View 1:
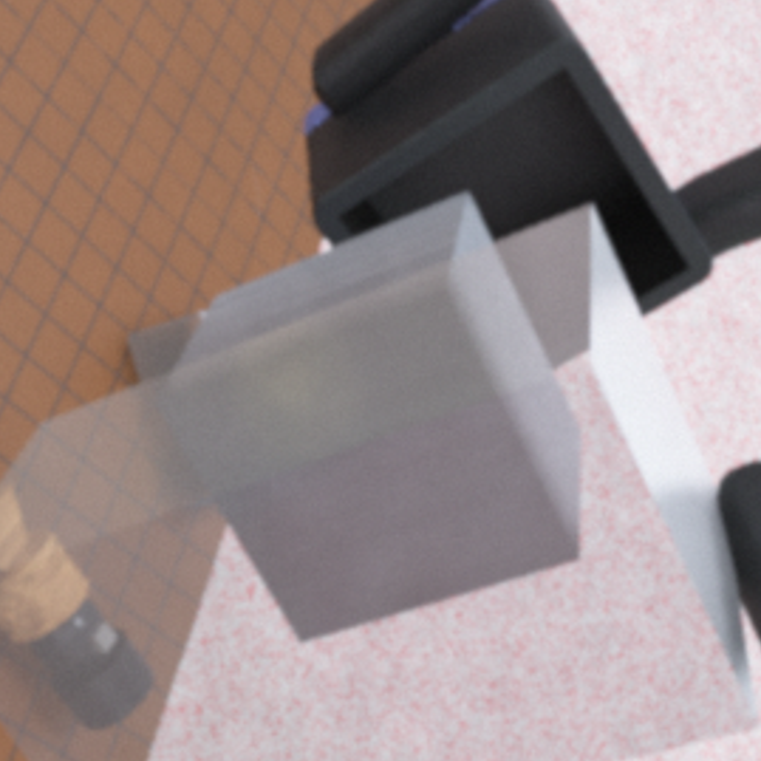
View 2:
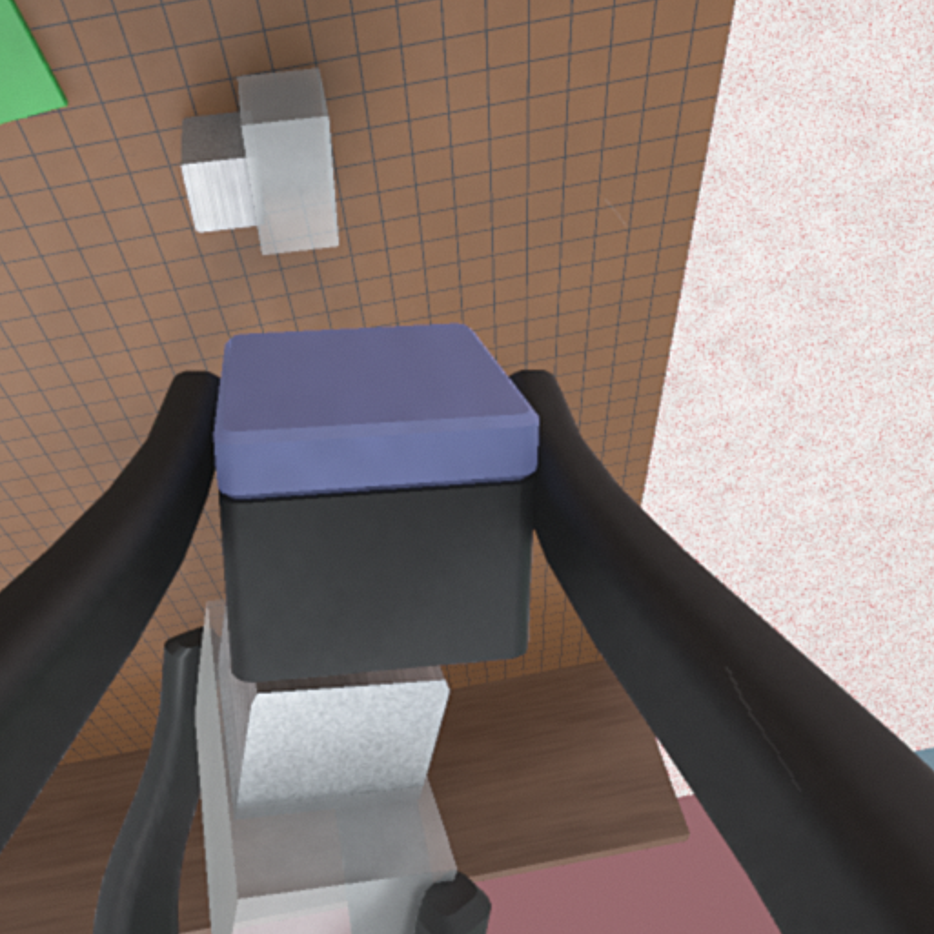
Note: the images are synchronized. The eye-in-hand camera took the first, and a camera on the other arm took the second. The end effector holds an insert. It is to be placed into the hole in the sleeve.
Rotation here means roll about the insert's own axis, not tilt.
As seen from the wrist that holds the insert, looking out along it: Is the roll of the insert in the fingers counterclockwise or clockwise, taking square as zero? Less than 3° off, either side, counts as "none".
counterclockwise
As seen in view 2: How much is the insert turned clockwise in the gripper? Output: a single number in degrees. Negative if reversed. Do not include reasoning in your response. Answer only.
27
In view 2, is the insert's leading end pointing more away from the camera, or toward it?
toward
